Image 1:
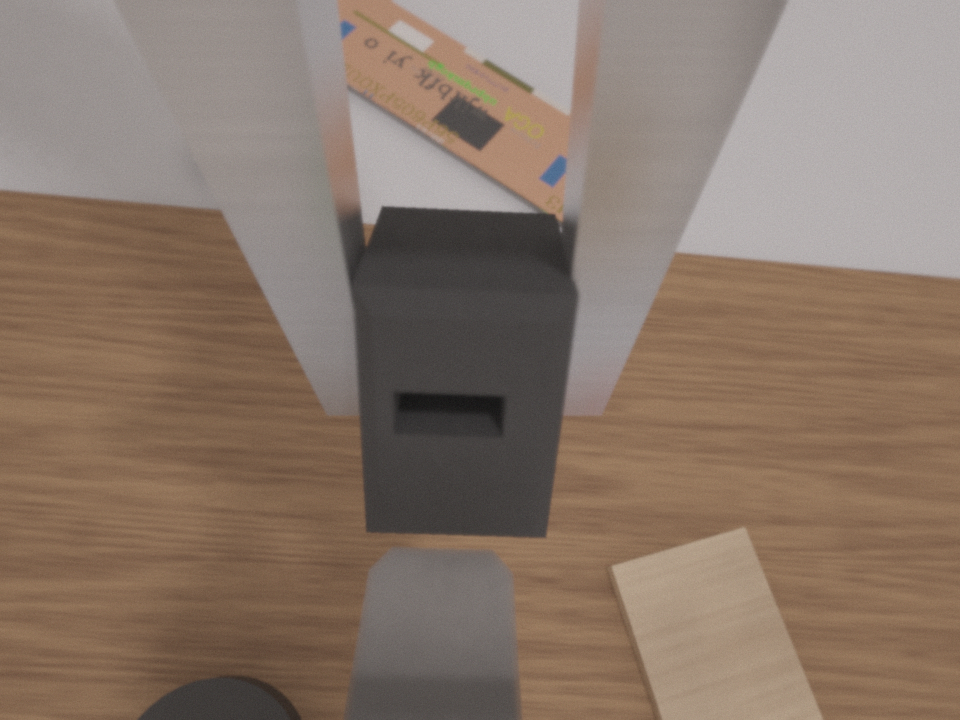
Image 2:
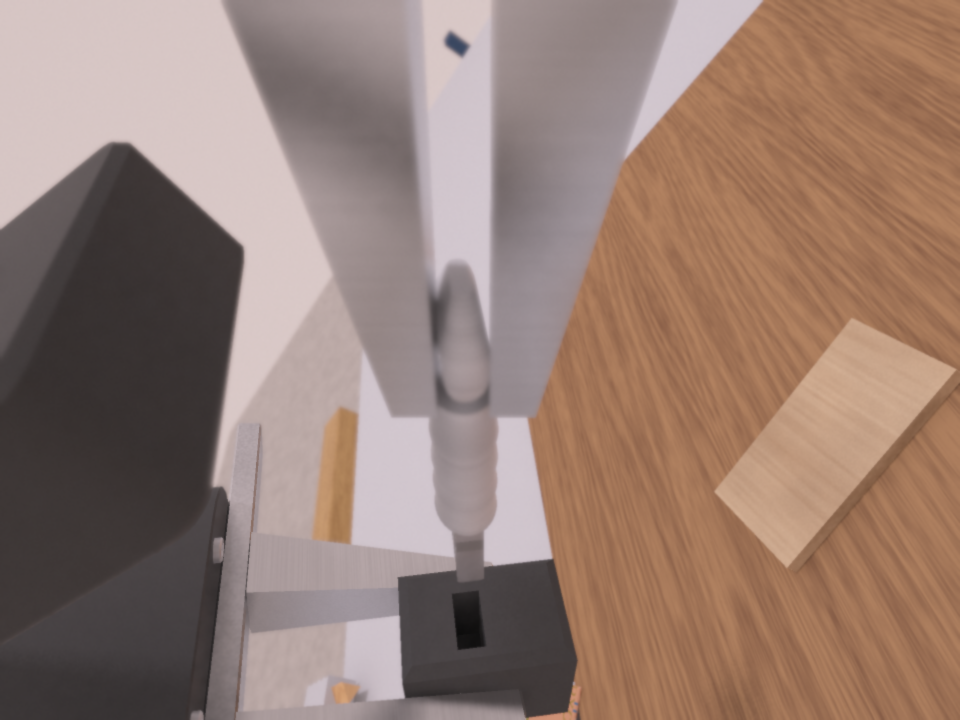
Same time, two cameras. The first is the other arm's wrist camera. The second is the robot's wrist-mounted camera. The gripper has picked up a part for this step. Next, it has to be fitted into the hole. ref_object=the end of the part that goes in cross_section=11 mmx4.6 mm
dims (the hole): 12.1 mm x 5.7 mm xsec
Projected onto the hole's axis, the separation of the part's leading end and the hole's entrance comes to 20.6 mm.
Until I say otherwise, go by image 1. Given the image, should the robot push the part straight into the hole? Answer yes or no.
Yes. It's lined up and straight, so slide it straight in.

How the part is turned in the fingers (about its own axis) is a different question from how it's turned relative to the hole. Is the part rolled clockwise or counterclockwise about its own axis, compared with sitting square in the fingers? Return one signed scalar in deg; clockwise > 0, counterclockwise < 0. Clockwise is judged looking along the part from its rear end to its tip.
-7.4
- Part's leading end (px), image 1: (442, 563)
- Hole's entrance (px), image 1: (449, 415)
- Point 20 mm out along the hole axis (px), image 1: (440, 556)
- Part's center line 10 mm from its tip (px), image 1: (436, 674)
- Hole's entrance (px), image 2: (468, 619)
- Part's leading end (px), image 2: (467, 561)
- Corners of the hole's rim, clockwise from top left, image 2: (451, 593), (478, 590), (486, 646), (457, 650)
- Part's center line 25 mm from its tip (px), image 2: (464, 472)
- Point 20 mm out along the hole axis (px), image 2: (466, 564)
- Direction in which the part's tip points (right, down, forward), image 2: [0.00, 0.75, 0.66]
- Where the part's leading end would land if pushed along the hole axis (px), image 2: (469, 618)
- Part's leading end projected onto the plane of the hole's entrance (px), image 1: (450, 416)
